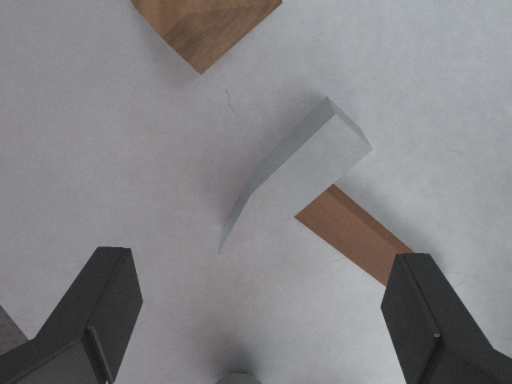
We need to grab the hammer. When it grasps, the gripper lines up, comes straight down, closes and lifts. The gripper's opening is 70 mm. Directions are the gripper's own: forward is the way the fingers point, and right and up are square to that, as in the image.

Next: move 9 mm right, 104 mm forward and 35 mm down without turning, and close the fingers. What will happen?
A finger hits the hammer on the way in.

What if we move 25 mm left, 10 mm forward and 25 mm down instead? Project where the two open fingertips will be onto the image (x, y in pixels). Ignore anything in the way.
(86, 304) and (289, 308)

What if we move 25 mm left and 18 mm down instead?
(65, 315) and (292, 320)
